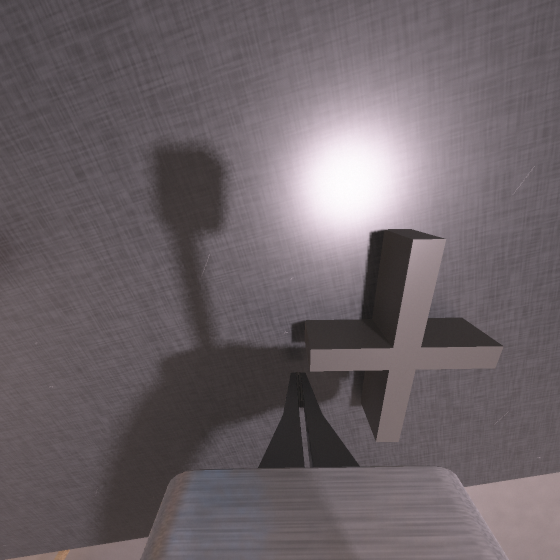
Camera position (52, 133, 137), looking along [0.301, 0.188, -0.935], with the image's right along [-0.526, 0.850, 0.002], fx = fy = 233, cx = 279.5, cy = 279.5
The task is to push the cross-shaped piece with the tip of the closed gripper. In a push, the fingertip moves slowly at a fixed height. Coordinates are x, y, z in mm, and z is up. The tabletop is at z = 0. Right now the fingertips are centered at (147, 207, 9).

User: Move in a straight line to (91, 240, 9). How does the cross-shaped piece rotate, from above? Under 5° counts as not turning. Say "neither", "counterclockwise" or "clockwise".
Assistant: neither

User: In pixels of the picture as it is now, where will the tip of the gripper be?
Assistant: (388, 338)

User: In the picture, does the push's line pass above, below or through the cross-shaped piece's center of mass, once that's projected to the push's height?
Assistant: Through it

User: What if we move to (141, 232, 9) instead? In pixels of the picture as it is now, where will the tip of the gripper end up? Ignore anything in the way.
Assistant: (331, 384)

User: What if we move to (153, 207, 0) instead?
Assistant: (292, 372)

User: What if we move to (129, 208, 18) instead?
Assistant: (316, 366)

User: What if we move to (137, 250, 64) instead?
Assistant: (389, 477)

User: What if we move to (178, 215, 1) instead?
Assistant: (284, 398)

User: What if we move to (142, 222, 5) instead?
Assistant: (318, 374)
